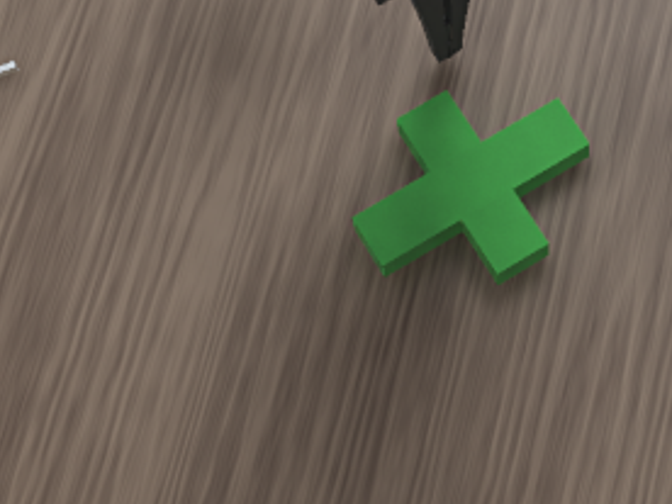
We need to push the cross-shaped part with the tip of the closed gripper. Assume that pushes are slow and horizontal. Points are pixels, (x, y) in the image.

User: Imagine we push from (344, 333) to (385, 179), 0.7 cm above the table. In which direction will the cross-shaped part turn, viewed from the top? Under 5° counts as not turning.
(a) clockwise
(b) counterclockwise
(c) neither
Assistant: a
